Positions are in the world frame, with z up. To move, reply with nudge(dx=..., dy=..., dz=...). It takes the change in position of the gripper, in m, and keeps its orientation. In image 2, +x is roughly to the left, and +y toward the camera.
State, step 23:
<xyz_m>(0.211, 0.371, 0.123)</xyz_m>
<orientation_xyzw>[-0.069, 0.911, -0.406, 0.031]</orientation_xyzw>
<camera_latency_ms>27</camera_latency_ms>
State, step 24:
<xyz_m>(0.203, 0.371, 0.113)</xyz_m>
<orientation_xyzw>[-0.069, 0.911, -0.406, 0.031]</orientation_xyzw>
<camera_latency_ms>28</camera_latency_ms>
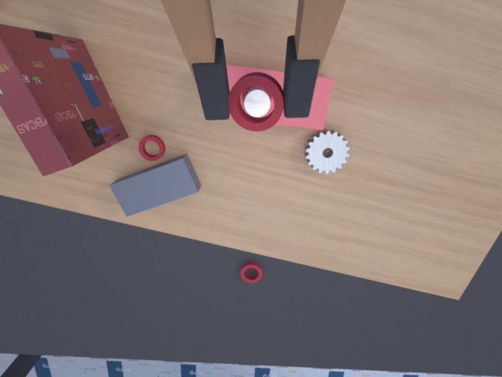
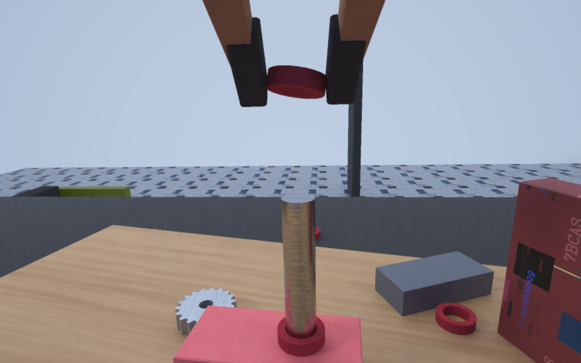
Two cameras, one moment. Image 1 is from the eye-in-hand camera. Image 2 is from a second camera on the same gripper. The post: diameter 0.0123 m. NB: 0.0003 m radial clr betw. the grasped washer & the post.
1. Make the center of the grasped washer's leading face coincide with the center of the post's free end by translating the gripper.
nudge(dx=0.001, dy=-0.005, dz=-0.037)
